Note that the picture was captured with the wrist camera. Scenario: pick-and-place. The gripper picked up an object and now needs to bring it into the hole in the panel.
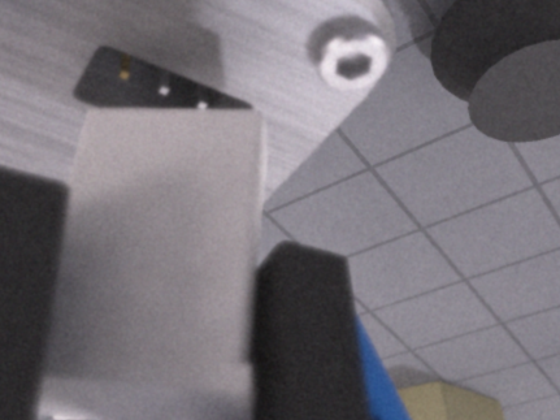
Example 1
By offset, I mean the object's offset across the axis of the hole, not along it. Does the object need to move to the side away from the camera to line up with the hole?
Yes

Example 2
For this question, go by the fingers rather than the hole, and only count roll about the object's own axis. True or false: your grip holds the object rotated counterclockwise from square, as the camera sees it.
True

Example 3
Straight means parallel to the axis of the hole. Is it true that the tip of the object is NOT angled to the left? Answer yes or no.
yes

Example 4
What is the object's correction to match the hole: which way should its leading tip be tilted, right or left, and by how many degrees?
Left, 7 degrees

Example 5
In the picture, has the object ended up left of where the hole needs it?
No

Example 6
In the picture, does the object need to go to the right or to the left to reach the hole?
It needs to go to the left.

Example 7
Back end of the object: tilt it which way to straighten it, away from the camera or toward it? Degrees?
Toward the camera, 3°

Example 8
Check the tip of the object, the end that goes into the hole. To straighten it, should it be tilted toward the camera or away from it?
Away from it

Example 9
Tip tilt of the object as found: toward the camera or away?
As found, the tip is tilted 3° toward the camera.

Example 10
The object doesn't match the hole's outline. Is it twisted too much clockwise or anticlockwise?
anticlockwise
